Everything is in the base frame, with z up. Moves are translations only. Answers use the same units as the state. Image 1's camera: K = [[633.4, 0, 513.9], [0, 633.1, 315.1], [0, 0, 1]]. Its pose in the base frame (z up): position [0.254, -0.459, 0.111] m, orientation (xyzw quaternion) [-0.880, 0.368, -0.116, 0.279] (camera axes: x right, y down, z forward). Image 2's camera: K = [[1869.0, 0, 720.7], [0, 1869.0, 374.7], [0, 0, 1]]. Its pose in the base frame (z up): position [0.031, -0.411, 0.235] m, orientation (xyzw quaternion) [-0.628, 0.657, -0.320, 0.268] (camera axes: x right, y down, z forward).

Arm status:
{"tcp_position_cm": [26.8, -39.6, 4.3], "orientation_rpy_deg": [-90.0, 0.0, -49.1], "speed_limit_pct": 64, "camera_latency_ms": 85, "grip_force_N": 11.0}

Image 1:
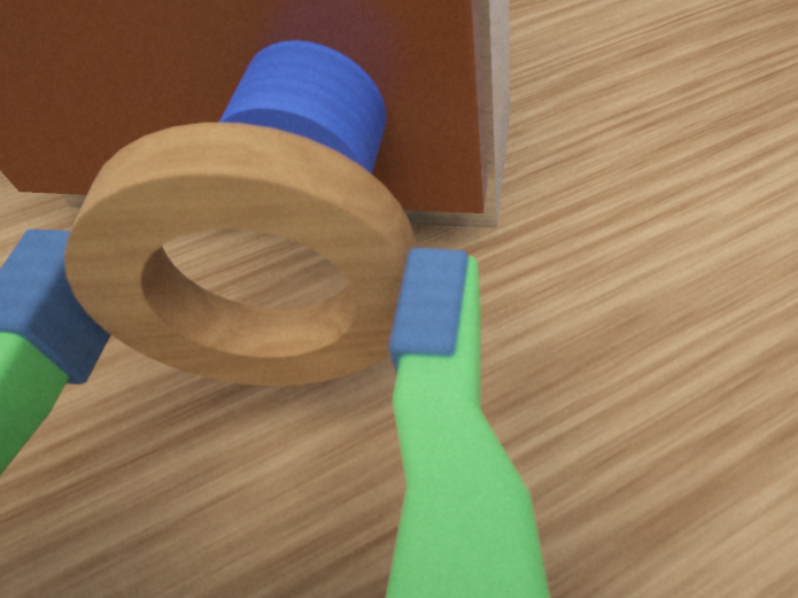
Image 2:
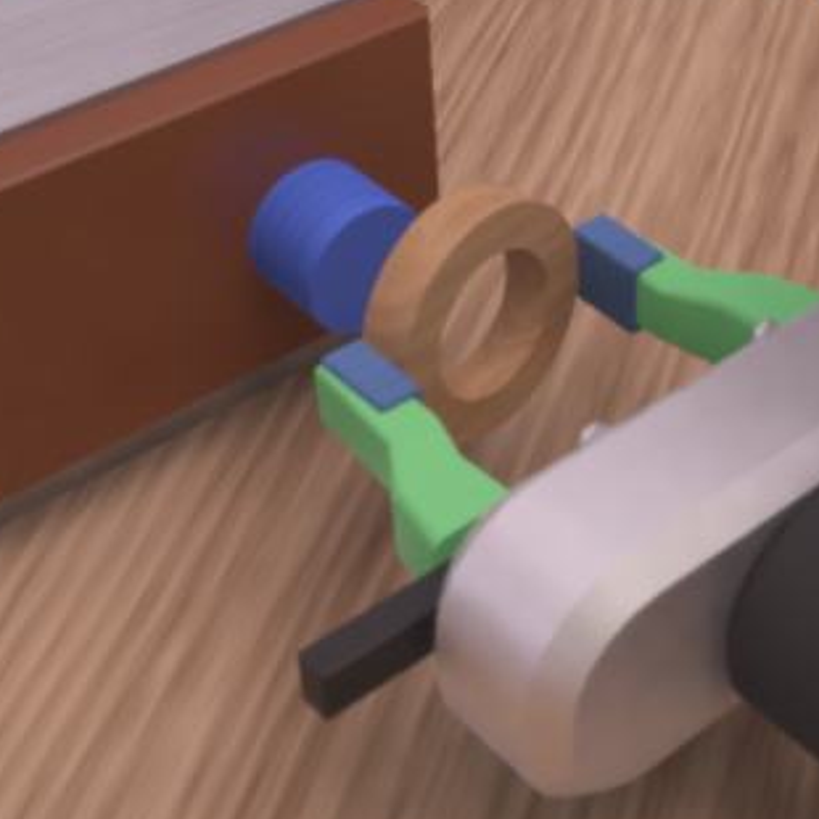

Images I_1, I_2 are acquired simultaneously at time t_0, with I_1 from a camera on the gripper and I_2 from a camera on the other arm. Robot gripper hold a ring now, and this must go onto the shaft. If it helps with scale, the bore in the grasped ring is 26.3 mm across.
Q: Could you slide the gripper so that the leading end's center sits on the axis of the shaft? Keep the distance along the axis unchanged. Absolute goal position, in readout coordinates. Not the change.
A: [26.6, -39.4, 4.0]

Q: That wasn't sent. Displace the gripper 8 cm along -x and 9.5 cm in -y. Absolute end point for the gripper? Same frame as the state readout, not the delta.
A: [18.8, -49.1, 4.3]
